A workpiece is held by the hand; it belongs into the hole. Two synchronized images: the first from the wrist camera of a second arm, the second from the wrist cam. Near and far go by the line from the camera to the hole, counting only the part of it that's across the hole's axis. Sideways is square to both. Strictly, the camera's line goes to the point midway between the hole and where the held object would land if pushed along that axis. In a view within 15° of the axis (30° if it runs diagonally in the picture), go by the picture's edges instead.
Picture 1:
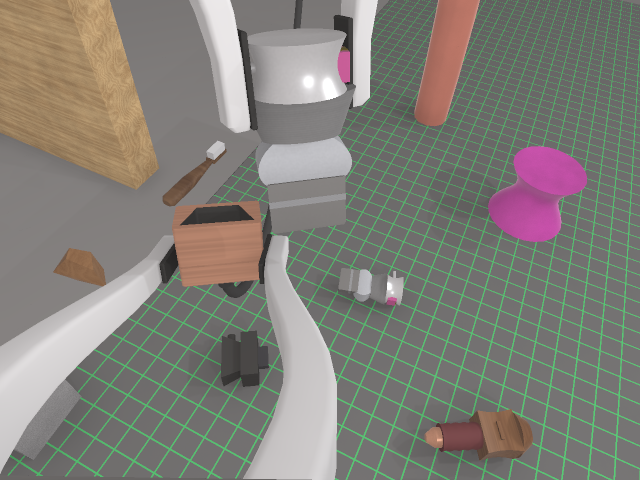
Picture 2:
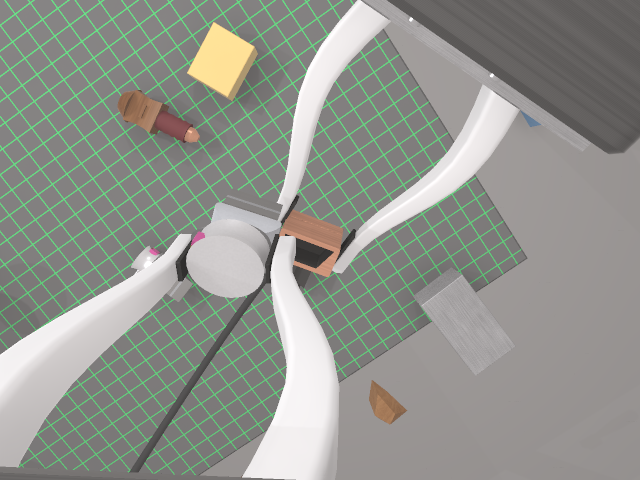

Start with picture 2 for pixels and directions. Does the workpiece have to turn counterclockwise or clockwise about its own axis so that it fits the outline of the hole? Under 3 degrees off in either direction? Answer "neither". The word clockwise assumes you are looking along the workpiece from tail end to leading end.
neither

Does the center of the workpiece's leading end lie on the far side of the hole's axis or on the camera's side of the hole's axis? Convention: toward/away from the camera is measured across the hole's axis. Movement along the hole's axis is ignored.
Camera's side

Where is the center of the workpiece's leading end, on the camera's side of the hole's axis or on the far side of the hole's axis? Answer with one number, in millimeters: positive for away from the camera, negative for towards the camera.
-12.6

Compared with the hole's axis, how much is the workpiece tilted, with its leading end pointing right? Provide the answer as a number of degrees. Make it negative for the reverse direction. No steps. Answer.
-3

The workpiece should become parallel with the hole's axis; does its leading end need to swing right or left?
Right

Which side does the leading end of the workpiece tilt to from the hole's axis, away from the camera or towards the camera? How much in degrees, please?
Away, 2 degrees

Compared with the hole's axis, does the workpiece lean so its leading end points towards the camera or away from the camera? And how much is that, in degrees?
Away, 2 degrees

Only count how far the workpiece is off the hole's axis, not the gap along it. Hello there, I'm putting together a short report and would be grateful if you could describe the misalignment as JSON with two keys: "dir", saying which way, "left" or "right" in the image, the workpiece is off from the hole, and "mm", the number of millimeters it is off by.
{"dir": "left", "mm": 29.9}

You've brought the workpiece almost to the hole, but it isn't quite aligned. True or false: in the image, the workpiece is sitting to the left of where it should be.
True

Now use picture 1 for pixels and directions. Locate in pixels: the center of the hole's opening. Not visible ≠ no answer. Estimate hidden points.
(217, 214)

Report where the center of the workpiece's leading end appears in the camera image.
(306, 220)

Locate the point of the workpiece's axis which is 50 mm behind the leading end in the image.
(296, 59)

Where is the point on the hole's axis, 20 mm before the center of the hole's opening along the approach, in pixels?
(211, 159)

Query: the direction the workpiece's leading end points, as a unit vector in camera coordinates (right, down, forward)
[0.03, 0.84, 0.55]

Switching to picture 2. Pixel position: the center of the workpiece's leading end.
(254, 207)

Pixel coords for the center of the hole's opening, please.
(305, 253)

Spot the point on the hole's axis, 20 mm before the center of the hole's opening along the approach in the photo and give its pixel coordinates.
(299, 274)

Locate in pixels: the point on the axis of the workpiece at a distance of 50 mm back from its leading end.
(228, 259)

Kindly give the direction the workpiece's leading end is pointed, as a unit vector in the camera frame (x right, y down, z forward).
[0.05, -0.43, 0.90]

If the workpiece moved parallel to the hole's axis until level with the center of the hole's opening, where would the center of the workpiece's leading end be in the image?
(256, 204)

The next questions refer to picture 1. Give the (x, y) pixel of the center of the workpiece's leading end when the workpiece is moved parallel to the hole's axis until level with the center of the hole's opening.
(306, 228)

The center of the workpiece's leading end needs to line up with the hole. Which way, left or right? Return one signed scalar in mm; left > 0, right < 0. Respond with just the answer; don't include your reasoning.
29.3

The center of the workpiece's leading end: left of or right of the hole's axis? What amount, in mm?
Right, 29.3 mm
